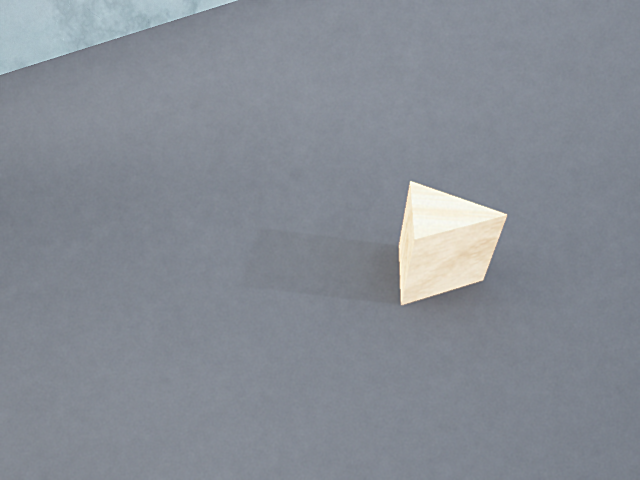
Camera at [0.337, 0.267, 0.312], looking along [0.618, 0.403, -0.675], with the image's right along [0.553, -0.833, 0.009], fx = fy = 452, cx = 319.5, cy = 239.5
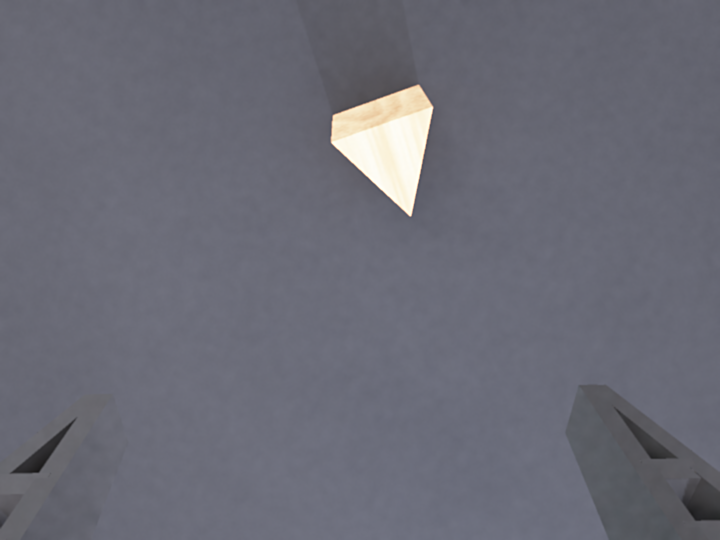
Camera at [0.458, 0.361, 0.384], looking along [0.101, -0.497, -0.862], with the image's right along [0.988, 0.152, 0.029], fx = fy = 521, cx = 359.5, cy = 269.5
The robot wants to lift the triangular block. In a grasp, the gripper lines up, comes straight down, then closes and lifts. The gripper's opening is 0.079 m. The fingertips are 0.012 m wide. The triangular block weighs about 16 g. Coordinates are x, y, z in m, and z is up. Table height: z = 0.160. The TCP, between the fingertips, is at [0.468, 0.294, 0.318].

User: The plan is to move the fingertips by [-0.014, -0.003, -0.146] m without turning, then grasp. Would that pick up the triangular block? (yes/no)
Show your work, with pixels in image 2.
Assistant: Open fingertips: [214, 157] and [404, 155]
Their height above the table: 0.012 m
Way in: a finger hits the triangular block at [420, 162].
Answer: no

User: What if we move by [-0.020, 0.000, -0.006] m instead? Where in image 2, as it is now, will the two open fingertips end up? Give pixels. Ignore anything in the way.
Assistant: [16, 383] and [454, 375]

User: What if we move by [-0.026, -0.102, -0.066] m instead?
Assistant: [135, 473] and [346, 468]

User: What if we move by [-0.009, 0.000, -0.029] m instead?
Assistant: [126, 315] and [483, 309]

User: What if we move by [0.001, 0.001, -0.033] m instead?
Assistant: [179, 306] and [525, 301]

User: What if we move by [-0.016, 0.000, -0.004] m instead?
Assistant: [35, 394] and [479, 385]
